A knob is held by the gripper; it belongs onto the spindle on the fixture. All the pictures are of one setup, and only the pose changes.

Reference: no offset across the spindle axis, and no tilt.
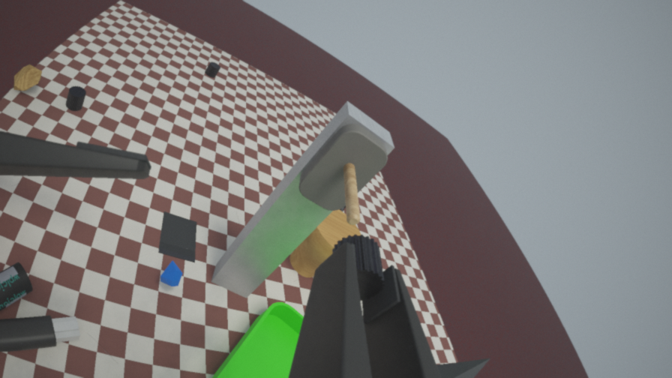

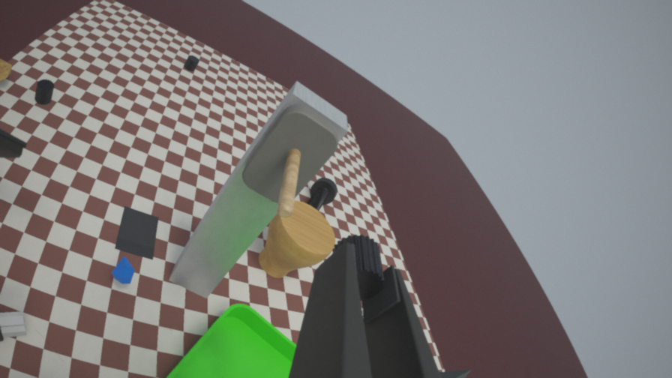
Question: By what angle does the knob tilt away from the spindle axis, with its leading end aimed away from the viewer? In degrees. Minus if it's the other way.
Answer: 0
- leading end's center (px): (356, 251)
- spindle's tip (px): (284, 213)
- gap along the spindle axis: 3 mm

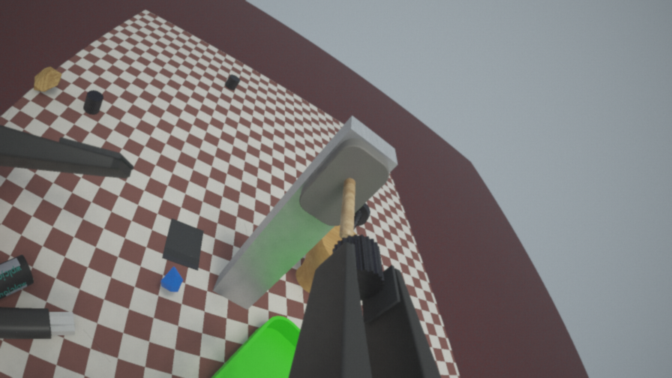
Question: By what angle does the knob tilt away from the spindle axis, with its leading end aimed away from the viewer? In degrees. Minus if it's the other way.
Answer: -3
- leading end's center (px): (356, 251)
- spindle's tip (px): (346, 236)
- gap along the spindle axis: 10 mm

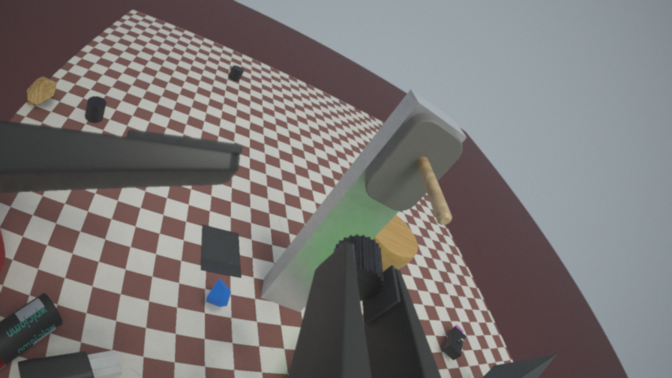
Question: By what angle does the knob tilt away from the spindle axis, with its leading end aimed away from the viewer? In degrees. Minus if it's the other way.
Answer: 2
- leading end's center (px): (357, 252)
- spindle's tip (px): (445, 221)
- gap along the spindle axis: 1 mm

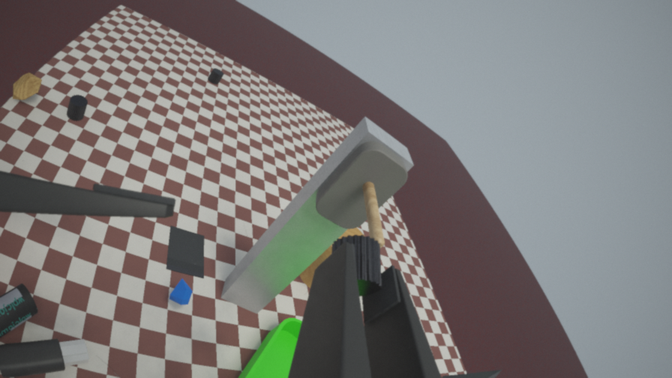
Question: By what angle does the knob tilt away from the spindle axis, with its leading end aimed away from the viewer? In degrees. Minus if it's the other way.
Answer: -17
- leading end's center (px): (355, 246)
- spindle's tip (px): (377, 245)
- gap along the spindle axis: 7 mm
